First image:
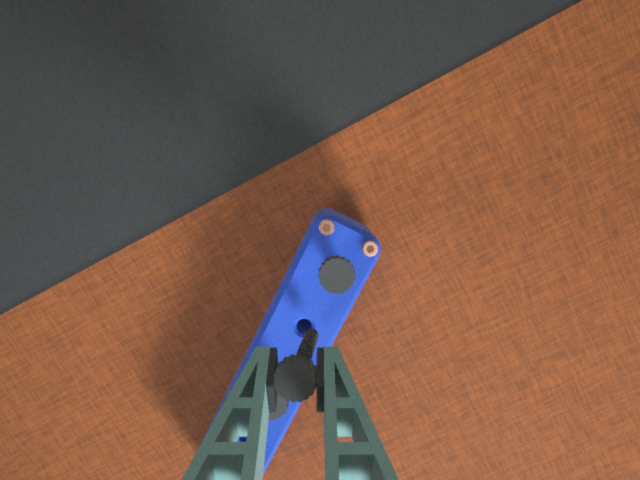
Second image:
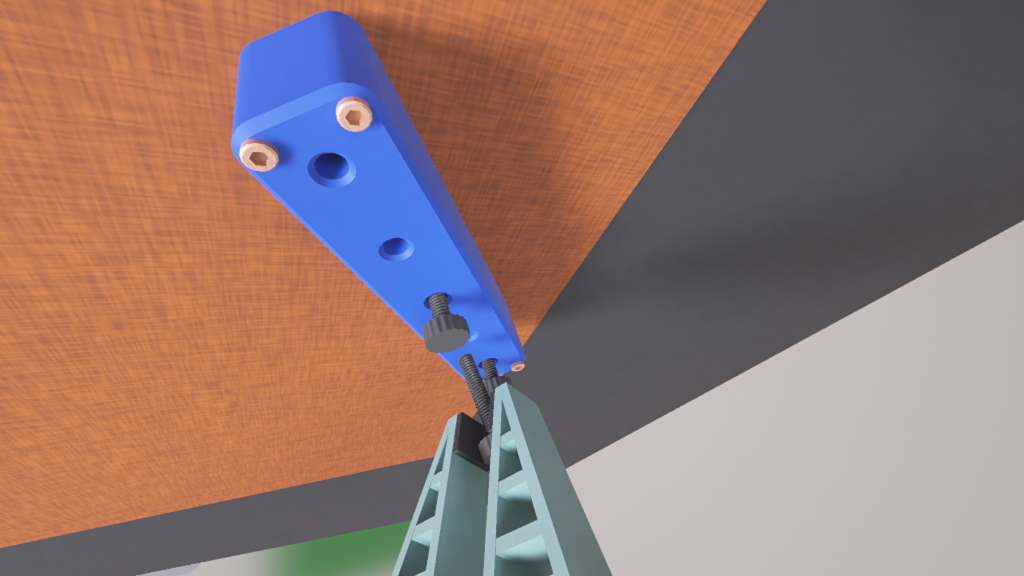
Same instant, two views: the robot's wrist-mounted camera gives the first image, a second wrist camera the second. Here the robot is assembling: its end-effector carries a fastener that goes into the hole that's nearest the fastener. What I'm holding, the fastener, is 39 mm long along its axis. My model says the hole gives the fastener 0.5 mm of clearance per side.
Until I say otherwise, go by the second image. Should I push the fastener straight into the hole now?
No. Tilt the fastener's tail end 5.8° to the left and 4.7° further from the camera, pivoting on its tip. Move the fastener 3 mm to the right and 2 mm nearer to the camera. Then push it straight in.

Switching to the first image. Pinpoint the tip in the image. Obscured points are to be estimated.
(311, 334)

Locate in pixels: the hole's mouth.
(304, 327)

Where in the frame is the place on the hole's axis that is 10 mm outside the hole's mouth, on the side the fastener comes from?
(303, 336)

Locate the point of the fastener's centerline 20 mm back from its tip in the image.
(304, 356)

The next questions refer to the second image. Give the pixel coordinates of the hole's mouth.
(466, 336)

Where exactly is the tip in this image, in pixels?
(465, 357)

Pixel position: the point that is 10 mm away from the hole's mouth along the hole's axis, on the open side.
(473, 359)

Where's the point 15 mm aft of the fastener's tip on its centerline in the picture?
(478, 391)

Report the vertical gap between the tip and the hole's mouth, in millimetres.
8

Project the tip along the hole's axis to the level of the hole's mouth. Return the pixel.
(460, 341)

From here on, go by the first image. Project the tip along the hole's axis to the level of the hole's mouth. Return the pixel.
(312, 328)
